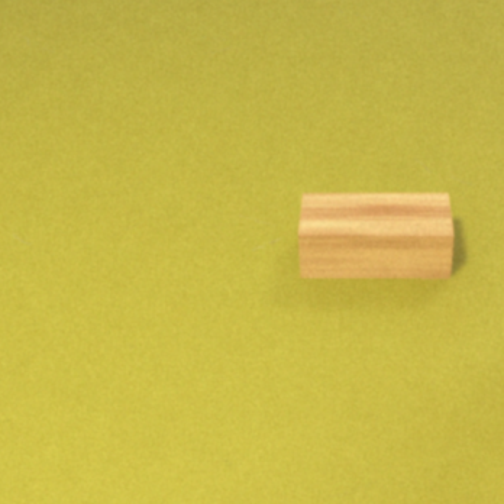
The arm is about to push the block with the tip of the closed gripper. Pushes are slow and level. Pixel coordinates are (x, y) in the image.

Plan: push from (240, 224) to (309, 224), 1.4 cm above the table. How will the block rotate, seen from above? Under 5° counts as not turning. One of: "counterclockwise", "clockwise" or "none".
none
